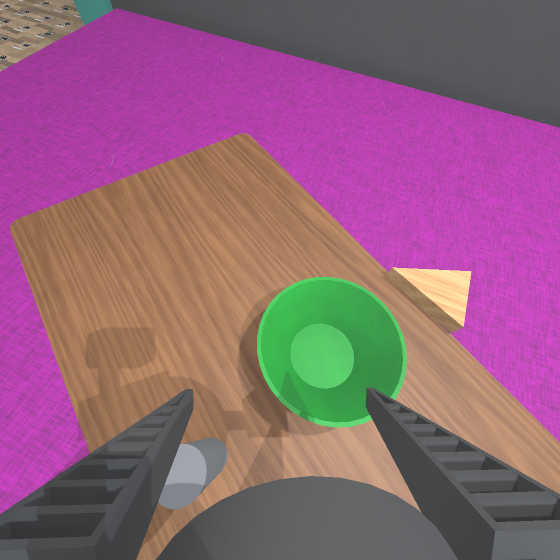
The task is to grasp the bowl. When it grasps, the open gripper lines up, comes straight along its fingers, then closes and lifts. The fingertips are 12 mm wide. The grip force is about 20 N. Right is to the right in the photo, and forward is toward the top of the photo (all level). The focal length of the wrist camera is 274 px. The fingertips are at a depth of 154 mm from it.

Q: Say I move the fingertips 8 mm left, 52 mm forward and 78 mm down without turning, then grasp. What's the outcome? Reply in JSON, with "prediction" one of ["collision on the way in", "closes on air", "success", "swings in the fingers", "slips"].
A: {"prediction": "swings in the fingers"}

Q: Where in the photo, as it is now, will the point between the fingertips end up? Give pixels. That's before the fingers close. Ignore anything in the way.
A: (266, 343)

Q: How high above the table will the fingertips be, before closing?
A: 41 mm
